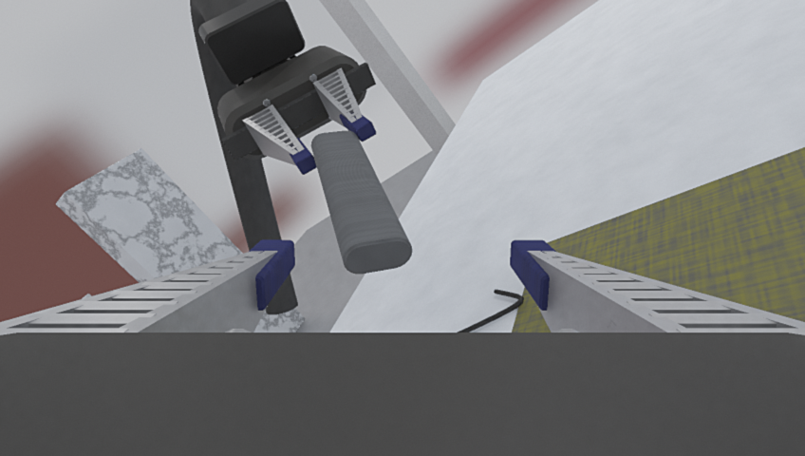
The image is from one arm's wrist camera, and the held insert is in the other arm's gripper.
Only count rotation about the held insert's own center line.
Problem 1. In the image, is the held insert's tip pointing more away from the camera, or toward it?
toward
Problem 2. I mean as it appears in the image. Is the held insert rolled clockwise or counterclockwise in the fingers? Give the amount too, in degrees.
clockwise, 20°
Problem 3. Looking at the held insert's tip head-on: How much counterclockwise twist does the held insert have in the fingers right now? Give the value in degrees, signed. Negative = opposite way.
-20
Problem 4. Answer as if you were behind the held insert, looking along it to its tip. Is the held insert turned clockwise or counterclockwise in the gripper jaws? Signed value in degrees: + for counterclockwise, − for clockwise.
20
